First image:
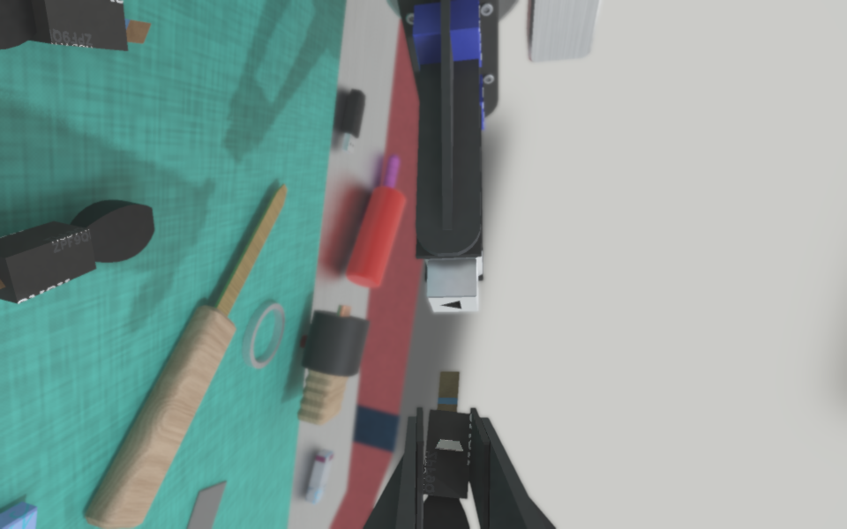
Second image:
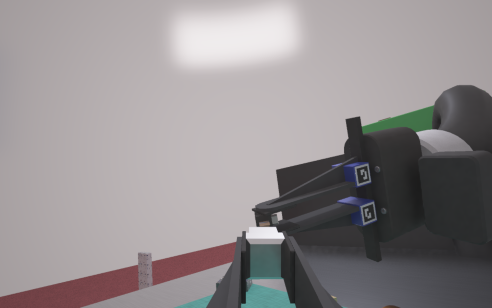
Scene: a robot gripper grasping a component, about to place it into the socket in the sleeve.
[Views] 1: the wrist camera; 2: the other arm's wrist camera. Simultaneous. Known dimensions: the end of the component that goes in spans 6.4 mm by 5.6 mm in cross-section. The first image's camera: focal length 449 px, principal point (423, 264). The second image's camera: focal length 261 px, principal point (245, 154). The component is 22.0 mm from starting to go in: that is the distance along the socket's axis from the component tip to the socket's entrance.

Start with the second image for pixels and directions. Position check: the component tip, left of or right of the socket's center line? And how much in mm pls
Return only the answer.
right, 3.1 mm
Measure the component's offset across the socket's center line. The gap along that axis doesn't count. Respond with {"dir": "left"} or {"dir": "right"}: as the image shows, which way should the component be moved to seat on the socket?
{"dir": "left"}
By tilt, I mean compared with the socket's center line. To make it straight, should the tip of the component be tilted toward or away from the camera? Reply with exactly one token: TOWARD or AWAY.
AWAY
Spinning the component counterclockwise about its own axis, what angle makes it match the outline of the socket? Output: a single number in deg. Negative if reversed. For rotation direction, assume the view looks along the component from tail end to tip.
9.6
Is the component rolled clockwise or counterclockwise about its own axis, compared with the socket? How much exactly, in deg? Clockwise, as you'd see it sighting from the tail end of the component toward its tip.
clockwise, 9.6°
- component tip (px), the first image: (452, 372)
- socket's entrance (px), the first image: (453, 305)
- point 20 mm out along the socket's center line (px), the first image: (453, 368)
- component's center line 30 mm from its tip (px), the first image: (444, 487)
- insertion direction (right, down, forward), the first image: [0.03, -0.91, 0.42]
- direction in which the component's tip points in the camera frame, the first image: [0.10, -0.90, 0.42]
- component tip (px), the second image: (265, 228)
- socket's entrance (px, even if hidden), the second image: (262, 241)
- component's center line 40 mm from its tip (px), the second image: (262, 216)
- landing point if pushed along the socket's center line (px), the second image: (268, 241)
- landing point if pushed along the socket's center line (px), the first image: (453, 301)
